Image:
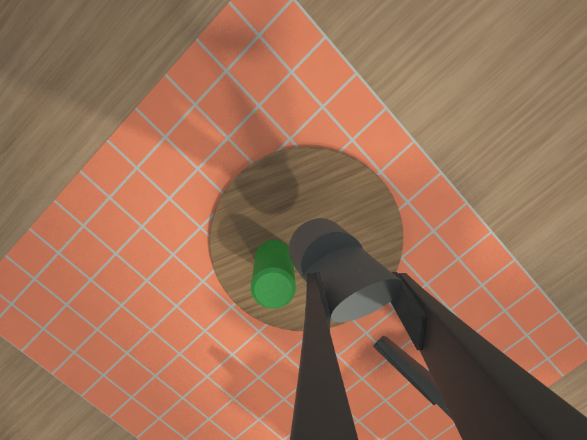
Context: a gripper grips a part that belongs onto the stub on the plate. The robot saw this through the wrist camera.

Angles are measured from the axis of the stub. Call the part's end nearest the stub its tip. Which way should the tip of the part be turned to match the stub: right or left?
Right
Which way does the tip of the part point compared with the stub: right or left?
Left
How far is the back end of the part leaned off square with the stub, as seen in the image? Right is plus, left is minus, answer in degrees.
12.0°
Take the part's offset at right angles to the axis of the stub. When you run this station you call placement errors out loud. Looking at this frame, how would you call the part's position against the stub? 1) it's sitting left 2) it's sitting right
2
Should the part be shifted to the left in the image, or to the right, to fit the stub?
It should be shifted to the left.
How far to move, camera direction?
21 mm away from the camera.
